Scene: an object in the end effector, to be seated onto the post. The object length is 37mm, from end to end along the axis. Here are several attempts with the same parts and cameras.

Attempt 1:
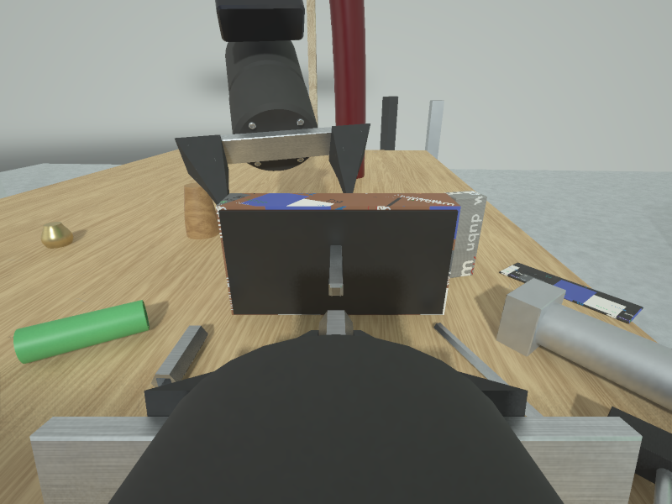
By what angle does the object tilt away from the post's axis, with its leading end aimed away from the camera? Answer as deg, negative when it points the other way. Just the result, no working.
0
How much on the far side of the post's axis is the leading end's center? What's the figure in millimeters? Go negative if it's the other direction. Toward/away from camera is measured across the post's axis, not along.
0.0
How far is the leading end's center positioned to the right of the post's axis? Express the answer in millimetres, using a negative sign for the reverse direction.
0.0
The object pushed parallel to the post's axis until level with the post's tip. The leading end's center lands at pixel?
(335, 291)

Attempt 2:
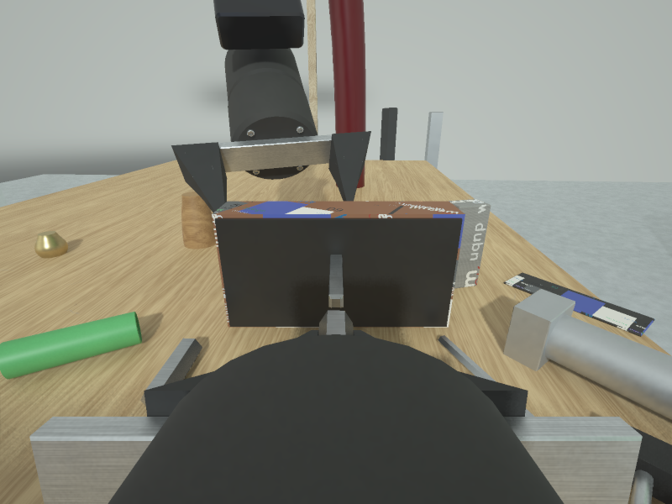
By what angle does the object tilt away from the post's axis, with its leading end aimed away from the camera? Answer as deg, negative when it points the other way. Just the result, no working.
0
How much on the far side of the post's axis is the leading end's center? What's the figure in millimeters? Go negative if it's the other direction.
0.0
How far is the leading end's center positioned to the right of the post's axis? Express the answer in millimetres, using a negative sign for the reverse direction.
0.0
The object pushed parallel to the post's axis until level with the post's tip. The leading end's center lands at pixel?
(336, 302)

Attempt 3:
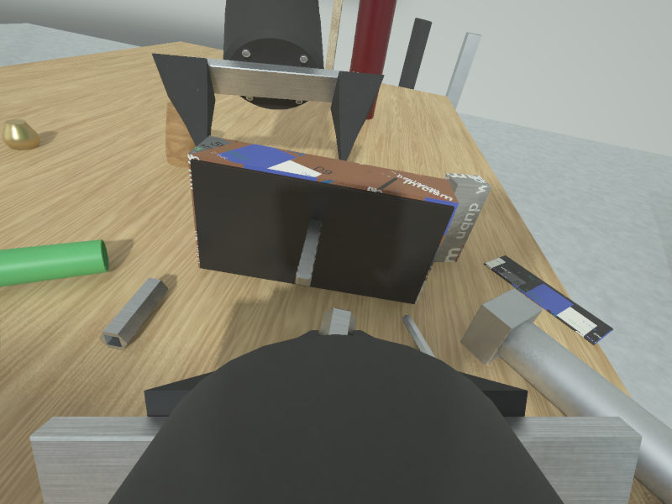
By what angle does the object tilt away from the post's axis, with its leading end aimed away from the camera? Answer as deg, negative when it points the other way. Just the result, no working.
-18
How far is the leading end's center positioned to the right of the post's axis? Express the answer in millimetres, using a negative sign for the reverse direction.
+16.5
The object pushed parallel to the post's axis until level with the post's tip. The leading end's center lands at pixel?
(342, 287)

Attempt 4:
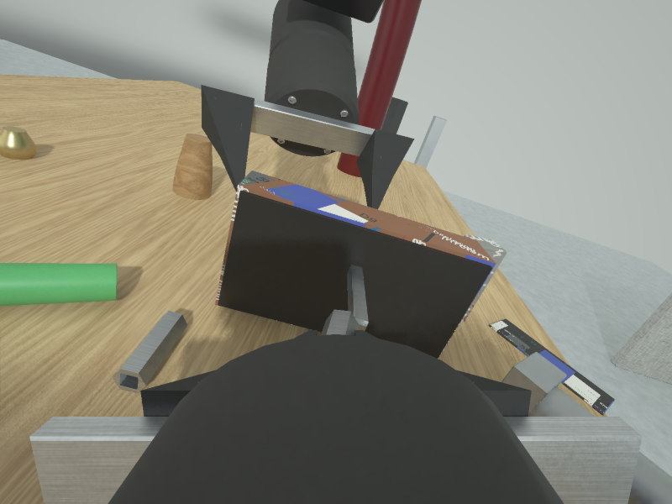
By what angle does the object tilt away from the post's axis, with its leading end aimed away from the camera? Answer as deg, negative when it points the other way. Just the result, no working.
+2
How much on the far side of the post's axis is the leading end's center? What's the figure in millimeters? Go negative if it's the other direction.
-4.2
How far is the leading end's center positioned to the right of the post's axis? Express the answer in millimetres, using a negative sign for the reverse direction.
-6.2
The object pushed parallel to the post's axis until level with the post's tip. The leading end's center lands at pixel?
(342, 320)

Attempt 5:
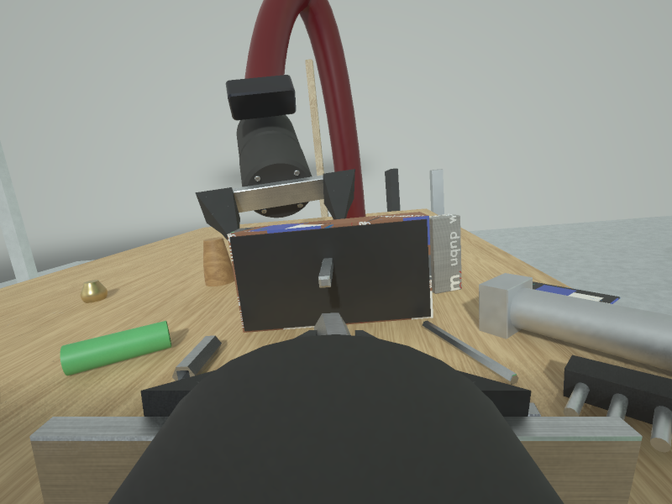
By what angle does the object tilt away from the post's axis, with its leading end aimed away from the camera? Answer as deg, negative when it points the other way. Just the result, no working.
+3
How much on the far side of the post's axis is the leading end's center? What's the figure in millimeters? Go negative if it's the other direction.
+0.9
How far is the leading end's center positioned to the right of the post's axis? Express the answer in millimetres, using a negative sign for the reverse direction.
+5.4
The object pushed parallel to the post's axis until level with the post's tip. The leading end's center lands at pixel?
(334, 285)
